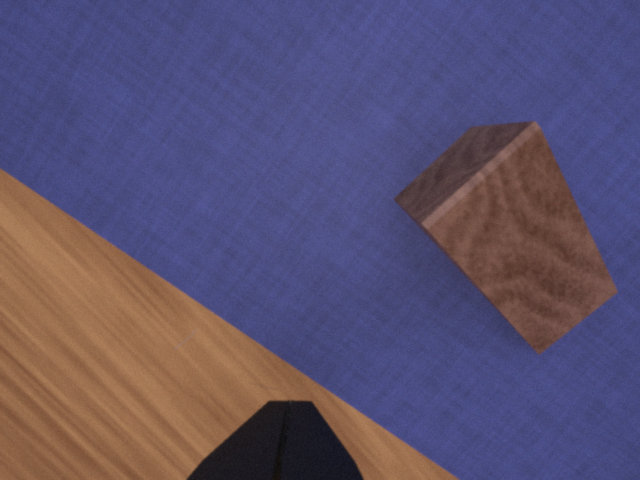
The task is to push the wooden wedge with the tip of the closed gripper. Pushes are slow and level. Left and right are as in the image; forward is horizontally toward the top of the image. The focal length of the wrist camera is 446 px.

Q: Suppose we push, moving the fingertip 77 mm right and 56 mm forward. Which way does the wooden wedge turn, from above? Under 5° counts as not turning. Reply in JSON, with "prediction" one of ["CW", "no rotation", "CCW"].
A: {"prediction": "CCW"}

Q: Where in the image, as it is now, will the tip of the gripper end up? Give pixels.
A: (554, 239)

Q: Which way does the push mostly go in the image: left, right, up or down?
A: right
